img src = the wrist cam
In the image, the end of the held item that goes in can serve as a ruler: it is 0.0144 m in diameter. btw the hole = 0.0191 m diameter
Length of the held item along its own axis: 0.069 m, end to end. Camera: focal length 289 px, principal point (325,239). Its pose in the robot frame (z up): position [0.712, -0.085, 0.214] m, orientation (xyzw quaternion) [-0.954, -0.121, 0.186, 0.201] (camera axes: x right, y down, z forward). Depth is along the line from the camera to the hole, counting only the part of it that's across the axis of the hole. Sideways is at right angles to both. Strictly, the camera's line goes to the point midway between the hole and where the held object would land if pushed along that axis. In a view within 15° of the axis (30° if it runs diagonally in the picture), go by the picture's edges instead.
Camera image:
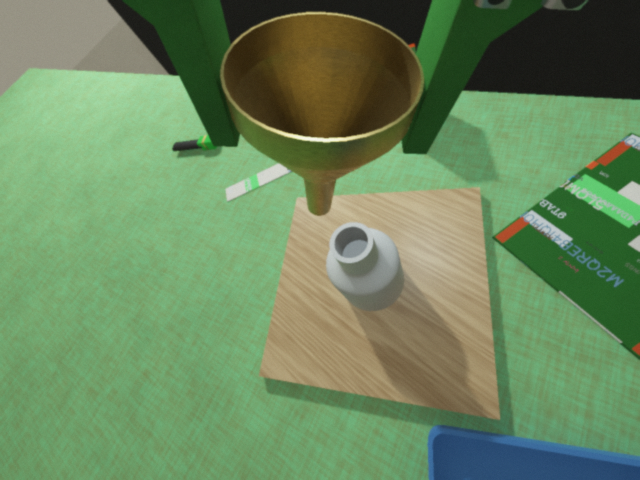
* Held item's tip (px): (319,205)
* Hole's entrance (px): (350,241)
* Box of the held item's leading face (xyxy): [307, 196, 330, 215]
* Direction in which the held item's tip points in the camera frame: [-0.04, 0.45, 0.89]
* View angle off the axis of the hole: 29°
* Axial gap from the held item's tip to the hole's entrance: 28 mm
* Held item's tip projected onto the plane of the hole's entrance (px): (335,231)
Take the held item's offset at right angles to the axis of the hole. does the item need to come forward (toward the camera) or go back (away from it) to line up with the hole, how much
forward, 11 mm
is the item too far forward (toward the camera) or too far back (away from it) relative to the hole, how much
too far back, 11 mm
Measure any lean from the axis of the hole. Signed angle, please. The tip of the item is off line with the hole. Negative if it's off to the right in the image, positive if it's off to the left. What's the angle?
18°
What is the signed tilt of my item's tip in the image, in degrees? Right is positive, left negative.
-18°
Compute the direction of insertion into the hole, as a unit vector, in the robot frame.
[0.00, 0.00, -1.00]
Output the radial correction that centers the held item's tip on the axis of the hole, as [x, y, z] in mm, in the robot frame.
[10.7, -4.5, 0.0]
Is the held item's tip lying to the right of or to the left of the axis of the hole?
Left
